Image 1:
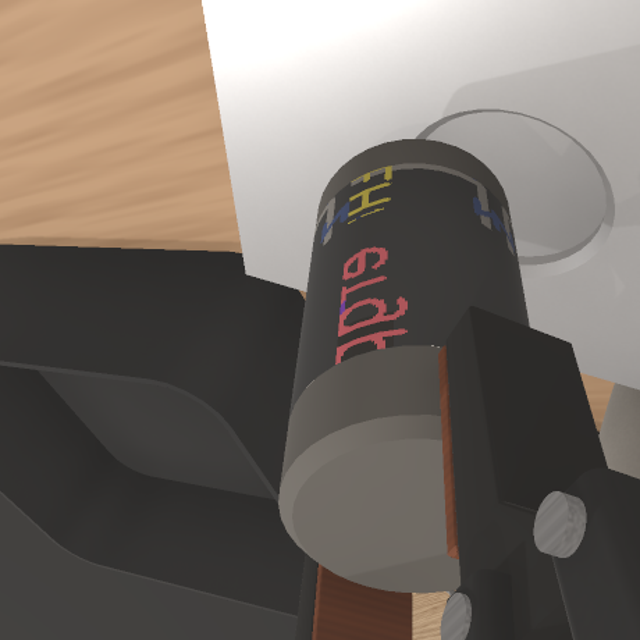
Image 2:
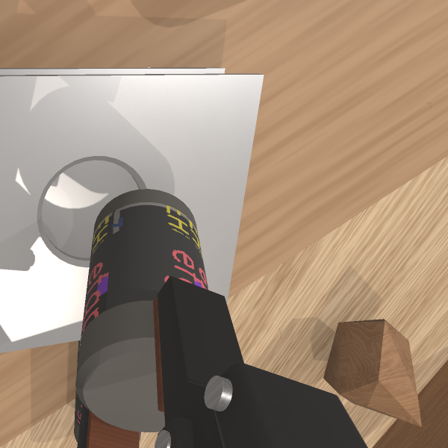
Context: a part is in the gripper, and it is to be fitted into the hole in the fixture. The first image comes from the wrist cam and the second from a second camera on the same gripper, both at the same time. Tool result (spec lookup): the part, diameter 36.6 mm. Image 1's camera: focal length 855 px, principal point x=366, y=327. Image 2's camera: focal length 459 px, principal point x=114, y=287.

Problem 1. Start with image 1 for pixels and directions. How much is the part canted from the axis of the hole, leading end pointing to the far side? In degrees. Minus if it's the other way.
15

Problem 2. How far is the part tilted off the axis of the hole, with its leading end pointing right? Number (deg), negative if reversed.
-15

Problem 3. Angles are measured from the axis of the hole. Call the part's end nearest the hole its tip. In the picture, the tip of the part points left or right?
left
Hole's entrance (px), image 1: x=503, y=200
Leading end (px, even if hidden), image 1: x=412, y=219
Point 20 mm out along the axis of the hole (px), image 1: x=476, y=270
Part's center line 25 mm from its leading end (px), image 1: x=414, y=301
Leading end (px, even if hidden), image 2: x=144, y=231
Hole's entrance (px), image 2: x=95, y=214
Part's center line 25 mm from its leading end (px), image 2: x=146, y=275
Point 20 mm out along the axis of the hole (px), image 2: x=110, y=235
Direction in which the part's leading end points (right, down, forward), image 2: [0.03, -0.65, 0.76]
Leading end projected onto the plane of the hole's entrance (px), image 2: x=132, y=218
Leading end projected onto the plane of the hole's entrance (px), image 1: x=435, y=173
